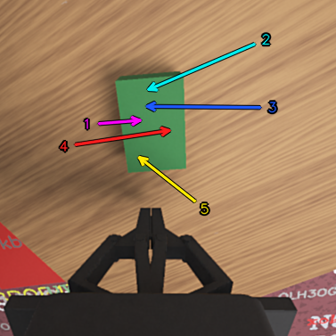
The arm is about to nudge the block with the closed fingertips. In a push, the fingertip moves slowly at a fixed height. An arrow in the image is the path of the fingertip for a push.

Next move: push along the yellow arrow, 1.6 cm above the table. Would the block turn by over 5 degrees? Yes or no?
Yes
